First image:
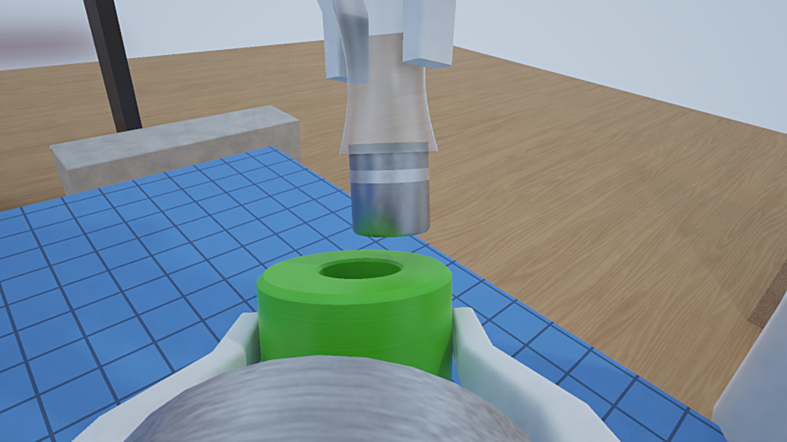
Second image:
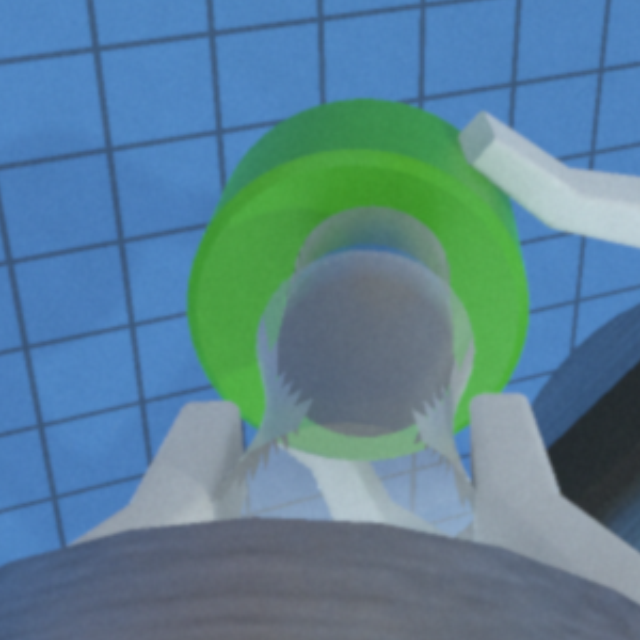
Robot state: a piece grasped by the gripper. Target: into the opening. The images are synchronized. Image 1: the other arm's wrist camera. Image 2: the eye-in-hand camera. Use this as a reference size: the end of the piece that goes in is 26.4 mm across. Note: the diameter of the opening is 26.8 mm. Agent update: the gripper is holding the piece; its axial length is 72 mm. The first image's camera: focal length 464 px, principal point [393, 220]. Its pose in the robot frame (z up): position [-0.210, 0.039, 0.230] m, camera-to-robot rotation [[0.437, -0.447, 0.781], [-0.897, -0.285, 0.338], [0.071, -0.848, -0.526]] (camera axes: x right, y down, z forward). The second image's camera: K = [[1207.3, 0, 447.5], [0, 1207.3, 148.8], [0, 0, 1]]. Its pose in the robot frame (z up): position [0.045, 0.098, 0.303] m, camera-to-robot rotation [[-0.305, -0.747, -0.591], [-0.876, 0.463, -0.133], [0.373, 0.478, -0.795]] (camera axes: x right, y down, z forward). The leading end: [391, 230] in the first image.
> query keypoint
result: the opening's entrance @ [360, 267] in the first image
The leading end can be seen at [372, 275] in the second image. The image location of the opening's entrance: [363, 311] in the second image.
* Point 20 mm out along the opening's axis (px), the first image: [358, 207]
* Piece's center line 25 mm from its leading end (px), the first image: [388, 156]
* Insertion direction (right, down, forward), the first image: [0.02, 0.99, 0.14]
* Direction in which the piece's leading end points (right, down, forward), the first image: [0.03, 0.99, 0.15]
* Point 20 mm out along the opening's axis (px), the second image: [357, 364]
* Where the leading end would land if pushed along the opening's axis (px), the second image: [375, 249]
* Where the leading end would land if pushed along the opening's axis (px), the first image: [392, 262]
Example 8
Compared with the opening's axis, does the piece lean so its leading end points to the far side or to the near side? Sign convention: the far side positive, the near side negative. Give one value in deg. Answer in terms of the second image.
-1
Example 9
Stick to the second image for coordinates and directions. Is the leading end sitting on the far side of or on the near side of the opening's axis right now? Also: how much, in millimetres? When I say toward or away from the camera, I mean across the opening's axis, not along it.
Near side, 12.3 mm
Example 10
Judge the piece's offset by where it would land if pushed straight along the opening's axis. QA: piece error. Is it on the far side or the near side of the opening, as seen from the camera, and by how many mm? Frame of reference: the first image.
Far side, 6.1 mm
